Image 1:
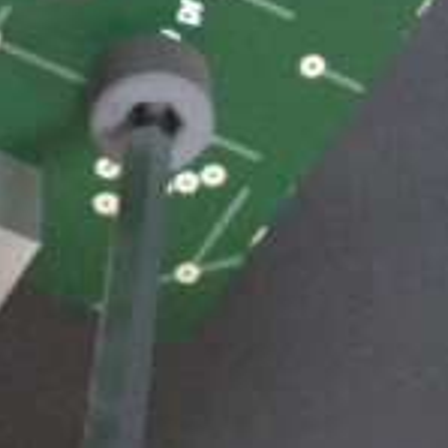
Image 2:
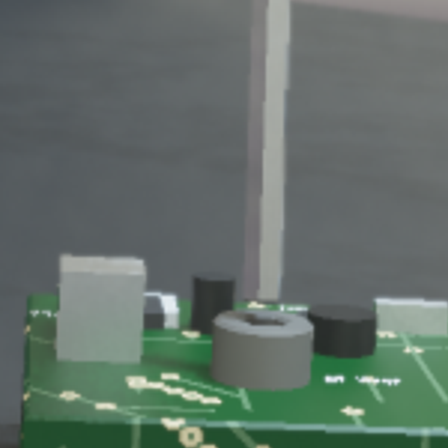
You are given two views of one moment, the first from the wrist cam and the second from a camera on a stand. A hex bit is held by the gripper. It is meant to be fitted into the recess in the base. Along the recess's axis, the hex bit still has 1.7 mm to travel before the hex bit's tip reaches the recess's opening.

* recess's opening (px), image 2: (264, 319)
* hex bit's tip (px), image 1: (148, 143)
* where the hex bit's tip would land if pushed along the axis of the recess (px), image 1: (147, 129)
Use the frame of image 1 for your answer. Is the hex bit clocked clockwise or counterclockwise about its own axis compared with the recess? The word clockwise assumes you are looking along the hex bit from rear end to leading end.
counterclockwise
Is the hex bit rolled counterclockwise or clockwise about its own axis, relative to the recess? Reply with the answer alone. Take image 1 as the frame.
counterclockwise
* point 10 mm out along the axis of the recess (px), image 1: (158, 217)
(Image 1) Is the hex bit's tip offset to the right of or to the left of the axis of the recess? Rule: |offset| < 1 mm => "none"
none
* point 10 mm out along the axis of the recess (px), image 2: (271, 213)
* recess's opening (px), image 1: (152, 127)
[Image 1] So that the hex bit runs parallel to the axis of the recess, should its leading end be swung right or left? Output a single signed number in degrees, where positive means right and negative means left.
-6
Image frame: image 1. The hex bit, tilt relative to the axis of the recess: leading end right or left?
right
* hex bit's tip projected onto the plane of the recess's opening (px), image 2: (260, 319)
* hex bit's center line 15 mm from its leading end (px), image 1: (131, 282)
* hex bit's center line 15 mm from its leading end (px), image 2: (267, 138)
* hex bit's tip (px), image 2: (261, 301)
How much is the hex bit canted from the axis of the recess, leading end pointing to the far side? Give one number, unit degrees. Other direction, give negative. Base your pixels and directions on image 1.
2
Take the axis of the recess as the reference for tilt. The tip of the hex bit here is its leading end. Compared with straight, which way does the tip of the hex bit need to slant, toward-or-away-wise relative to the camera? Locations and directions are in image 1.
Toward the camera
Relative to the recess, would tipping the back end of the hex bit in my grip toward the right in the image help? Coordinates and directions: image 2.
Yes
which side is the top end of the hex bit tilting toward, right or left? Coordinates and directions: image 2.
left
